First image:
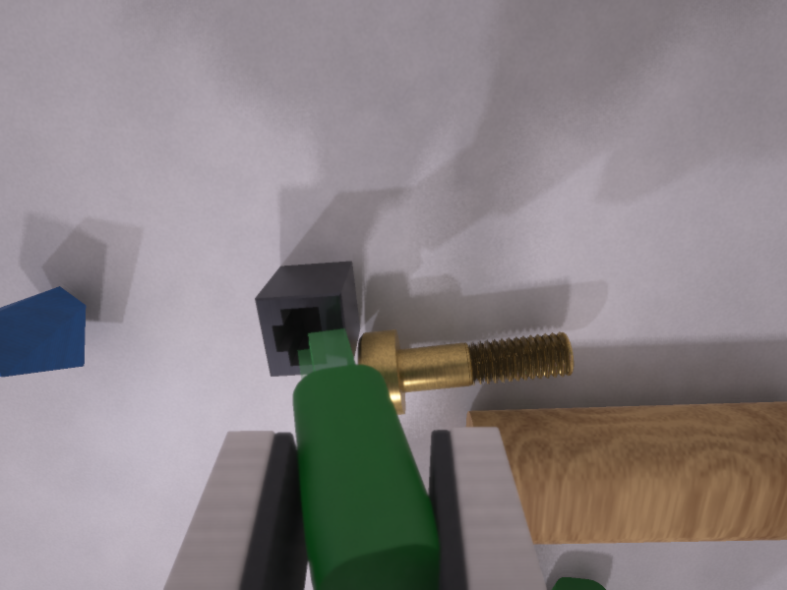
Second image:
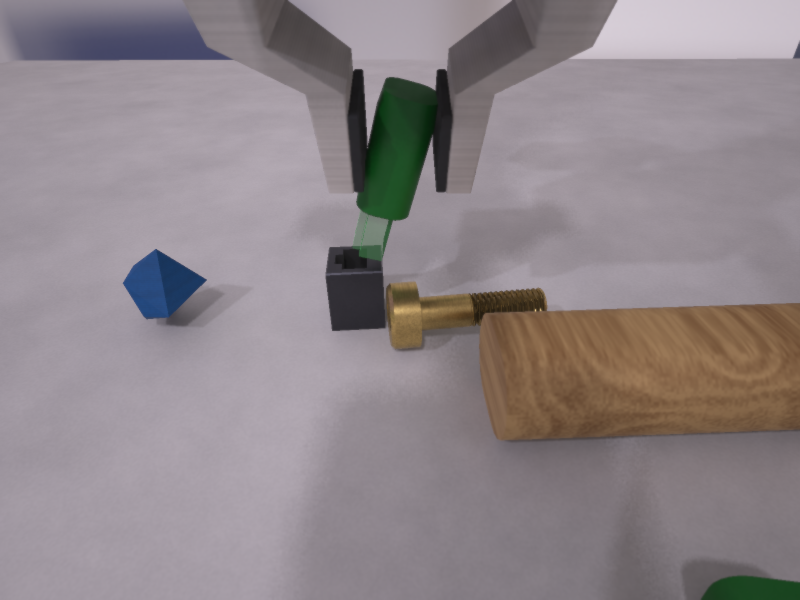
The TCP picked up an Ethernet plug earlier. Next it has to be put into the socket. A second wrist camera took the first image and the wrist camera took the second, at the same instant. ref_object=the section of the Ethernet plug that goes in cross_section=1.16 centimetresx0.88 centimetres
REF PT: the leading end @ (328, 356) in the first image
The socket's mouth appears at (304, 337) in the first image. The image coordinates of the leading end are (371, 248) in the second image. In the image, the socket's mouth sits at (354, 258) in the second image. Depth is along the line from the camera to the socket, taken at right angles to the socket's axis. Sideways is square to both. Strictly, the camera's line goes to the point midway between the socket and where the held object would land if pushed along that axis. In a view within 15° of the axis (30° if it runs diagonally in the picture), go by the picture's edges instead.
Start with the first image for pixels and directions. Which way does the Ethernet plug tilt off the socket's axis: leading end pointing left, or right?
left
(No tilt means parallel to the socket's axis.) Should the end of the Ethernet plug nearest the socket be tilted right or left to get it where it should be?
right
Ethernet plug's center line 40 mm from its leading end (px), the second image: (406, 112)
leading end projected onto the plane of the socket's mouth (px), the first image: (332, 345)
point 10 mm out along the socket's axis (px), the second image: (352, 228)
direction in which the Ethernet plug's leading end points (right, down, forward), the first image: [-0.24, -0.44, 0.86]
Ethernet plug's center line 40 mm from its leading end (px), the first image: (373, 552)
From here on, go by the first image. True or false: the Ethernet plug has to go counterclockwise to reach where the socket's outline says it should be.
True.
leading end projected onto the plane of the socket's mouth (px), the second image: (372, 261)
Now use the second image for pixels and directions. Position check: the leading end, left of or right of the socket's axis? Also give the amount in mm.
right, 5.1 mm
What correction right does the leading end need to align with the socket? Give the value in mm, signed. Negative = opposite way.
-5.1
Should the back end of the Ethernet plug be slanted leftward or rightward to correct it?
It should be slanted leftward.
